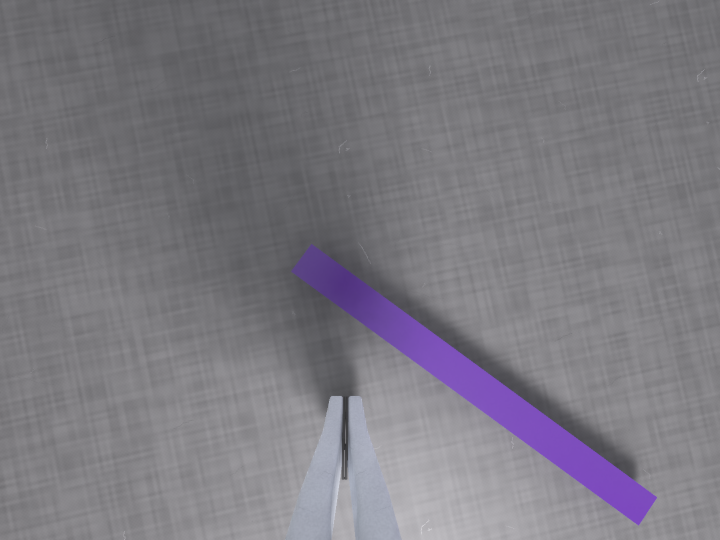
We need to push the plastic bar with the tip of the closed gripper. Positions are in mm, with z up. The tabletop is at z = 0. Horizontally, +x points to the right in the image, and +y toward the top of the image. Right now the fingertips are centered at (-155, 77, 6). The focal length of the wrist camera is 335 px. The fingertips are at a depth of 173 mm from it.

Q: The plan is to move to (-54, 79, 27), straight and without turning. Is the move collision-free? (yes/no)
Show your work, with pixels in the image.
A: Path of the gripper's tip: (345, 415) to (563, 425)
Height above the table: 6 mm to 27 mm
Nothing is in the way.
Answer: yes

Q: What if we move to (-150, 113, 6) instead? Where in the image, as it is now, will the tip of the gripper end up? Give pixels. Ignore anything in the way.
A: (356, 344)
